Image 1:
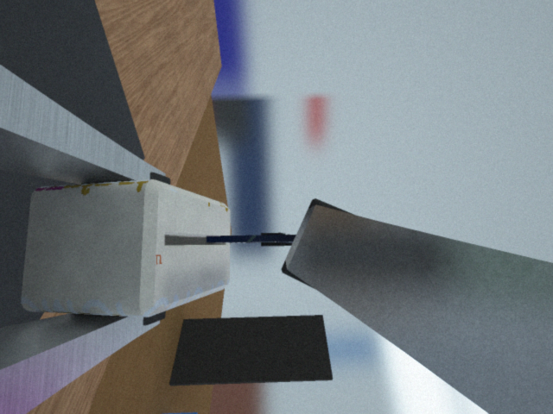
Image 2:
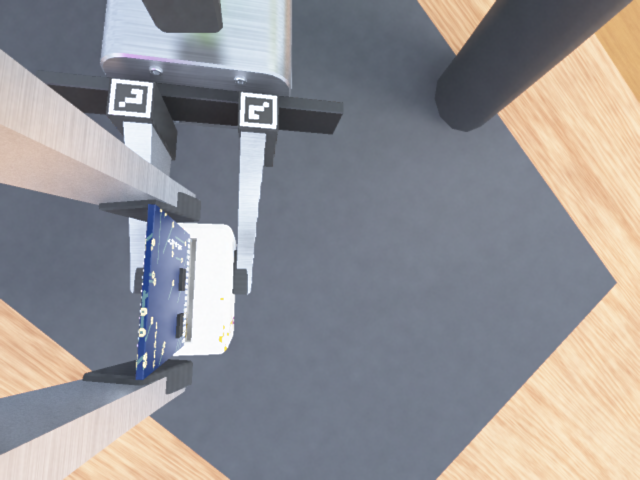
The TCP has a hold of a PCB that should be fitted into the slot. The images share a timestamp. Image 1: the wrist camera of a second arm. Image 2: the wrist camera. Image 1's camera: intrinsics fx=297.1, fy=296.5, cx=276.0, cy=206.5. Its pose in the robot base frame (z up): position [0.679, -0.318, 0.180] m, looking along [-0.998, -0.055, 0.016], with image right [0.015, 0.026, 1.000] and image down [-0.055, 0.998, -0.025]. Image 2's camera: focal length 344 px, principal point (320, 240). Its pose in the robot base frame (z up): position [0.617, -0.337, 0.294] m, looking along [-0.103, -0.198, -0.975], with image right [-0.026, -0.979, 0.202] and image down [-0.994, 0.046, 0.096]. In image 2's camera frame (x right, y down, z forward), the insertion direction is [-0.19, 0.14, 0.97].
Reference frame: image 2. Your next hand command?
It's lined up and straight, so push it straight in.
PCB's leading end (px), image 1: (234, 240)
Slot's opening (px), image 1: (203, 240)
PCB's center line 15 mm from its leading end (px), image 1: (283, 239)
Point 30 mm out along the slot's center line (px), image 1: (300, 239)
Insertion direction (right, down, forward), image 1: [-0.98, 0.04, 0.22]
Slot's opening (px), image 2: (190, 289)
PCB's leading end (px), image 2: (185, 289)
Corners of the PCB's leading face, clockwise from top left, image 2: (185, 235), (190, 235), (184, 345), (179, 345)
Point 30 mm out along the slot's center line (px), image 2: (172, 289)
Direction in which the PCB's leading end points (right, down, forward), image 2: [-0.19, 0.14, 0.97]
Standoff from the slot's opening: 10.2 mm
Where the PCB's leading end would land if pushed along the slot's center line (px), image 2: (190, 289)
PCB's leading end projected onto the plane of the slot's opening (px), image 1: (203, 240)
